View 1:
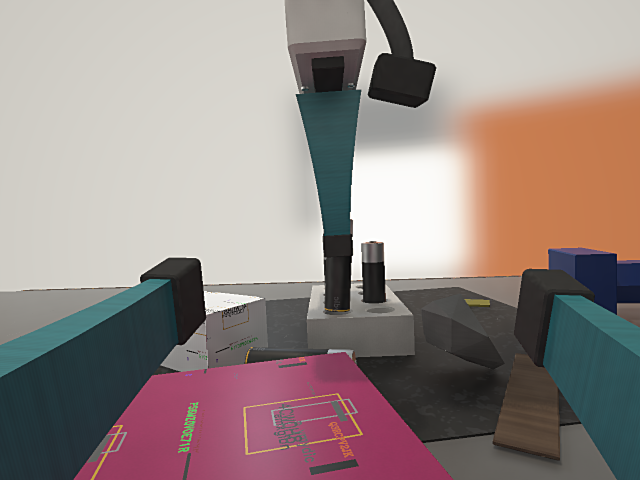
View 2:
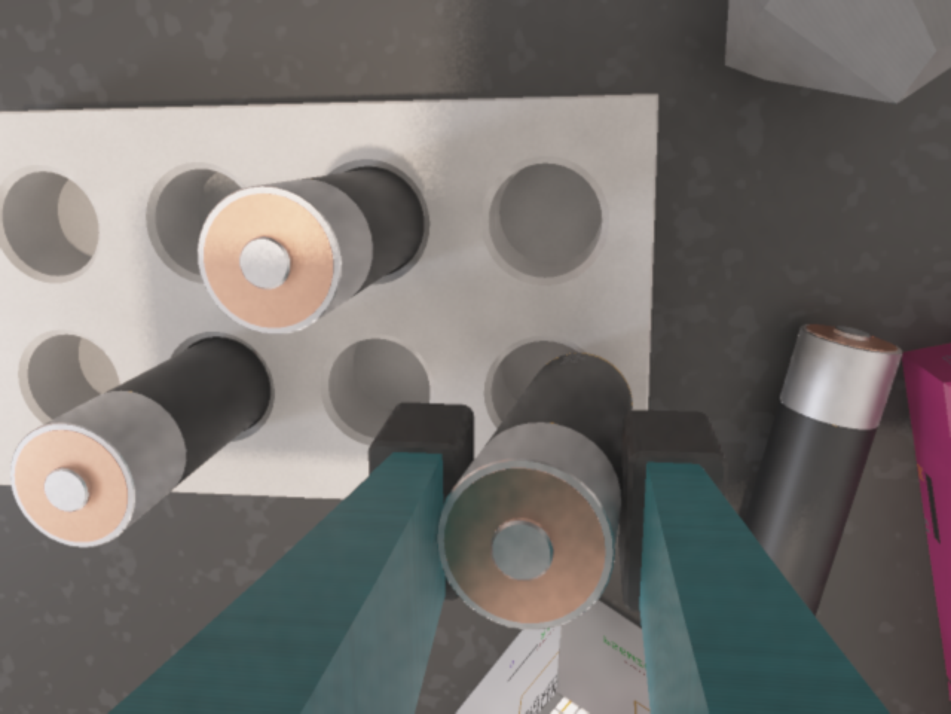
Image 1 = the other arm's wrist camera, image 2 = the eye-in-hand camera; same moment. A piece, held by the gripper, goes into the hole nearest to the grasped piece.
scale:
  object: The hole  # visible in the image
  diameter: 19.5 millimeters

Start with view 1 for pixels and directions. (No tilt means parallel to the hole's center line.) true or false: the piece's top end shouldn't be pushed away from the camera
true
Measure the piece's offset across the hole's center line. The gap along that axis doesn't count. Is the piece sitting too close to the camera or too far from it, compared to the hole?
Too close
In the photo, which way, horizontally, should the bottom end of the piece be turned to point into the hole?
Right
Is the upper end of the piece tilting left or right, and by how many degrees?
Right, 5 degrees
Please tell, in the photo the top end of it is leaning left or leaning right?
right
